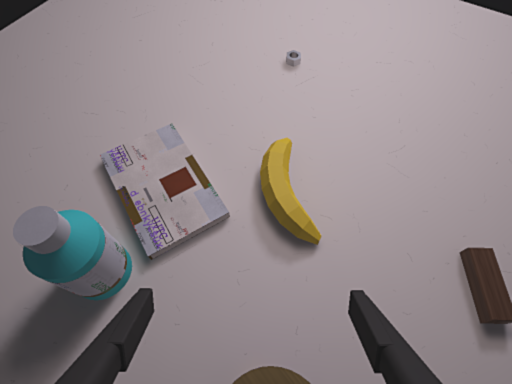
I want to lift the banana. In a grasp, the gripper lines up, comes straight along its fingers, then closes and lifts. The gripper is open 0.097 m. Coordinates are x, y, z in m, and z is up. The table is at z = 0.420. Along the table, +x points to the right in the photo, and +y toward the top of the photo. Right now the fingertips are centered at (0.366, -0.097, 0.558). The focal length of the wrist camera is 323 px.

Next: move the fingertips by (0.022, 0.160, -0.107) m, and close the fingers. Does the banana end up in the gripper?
No

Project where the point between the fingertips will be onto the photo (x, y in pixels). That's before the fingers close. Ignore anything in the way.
(274, 159)

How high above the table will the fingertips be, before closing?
0.031 m

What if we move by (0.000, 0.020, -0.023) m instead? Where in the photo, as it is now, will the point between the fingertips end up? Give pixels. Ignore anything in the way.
(251, 272)

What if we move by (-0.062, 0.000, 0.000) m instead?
(126, 300)

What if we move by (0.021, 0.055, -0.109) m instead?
(275, 259)

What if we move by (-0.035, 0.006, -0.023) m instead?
(189, 297)
